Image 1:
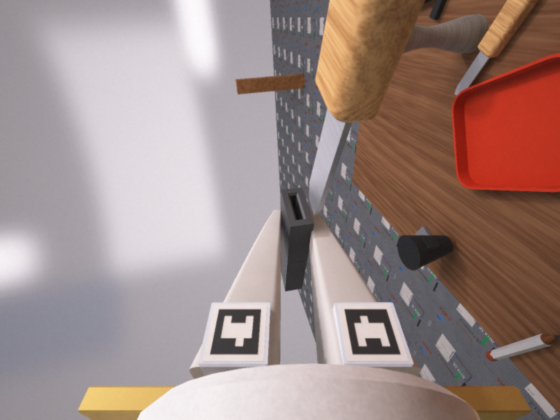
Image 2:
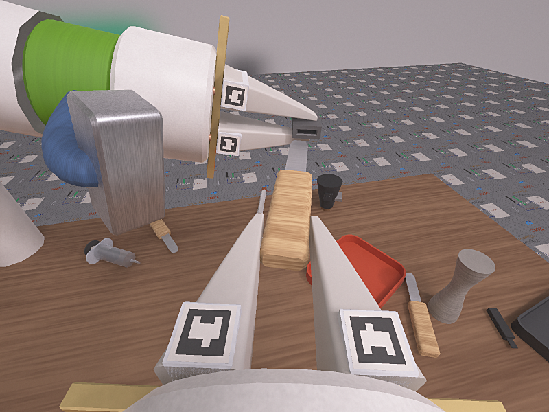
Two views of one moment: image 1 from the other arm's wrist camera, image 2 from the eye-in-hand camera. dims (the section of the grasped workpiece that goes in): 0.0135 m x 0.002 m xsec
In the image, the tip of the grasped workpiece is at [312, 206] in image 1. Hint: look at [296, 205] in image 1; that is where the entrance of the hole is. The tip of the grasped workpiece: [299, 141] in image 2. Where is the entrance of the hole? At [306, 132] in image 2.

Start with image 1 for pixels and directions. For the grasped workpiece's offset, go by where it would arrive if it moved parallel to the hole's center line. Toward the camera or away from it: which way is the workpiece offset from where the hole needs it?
Toward
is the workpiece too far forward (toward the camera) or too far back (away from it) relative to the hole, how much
too far forward, 3.1 mm
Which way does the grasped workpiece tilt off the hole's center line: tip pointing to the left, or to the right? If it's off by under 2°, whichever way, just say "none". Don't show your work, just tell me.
left
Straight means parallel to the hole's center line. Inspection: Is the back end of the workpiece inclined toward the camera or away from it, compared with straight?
The back end is inclined 5° toward the camera.
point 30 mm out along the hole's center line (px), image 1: [302, 151]
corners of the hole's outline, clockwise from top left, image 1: [290, 194], [296, 193], [303, 217], [296, 218]
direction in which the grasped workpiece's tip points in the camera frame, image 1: [-0.08, 0.59, 0.80]
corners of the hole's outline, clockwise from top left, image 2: [297, 130], [316, 131], [315, 134], [297, 133]
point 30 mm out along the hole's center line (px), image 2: [309, 150]
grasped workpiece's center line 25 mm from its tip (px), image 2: [297, 157]
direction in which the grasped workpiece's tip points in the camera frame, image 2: [0.13, -0.63, 0.77]
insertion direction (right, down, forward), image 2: [0.02, -0.61, 0.79]
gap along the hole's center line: 4.3 mm
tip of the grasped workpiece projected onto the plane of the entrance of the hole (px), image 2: [299, 138]
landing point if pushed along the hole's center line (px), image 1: [311, 213]
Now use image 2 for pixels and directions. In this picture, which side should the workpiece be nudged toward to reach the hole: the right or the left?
It should be nudged toward the right.
